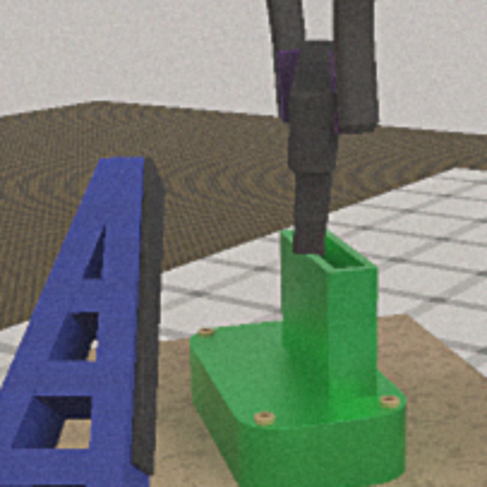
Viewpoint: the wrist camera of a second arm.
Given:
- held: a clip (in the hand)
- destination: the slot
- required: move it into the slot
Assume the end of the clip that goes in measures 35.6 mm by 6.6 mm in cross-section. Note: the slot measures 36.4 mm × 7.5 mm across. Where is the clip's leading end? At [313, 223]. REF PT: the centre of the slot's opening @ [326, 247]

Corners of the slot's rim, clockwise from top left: [289, 231], [318, 229], [366, 266], [334, 269]
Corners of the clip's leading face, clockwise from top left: [302, 194], [331, 196], [324, 255], [292, 253]
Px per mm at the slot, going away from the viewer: 1.1
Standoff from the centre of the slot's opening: 9.8 mm
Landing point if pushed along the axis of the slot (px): [313, 265]
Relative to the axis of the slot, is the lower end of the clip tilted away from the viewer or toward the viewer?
Away
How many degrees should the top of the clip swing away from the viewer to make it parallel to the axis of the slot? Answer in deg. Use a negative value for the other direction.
11
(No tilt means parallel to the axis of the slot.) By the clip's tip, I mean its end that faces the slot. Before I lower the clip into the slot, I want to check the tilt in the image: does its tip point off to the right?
No
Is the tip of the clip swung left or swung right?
It's swung left.
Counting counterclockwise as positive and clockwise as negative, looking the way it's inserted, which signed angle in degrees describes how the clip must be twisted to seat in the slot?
20°
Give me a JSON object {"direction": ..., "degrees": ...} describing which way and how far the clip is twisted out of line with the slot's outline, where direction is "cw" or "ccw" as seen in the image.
{"direction": "cw", "degrees": 20}
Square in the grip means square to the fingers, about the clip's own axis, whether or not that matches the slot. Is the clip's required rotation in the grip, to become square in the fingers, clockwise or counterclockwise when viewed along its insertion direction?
Counterclockwise
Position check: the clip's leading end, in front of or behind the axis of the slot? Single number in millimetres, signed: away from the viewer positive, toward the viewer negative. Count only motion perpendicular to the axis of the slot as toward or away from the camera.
-15.3
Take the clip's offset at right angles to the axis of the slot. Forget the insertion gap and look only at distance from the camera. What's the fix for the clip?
Move it away from the camera.
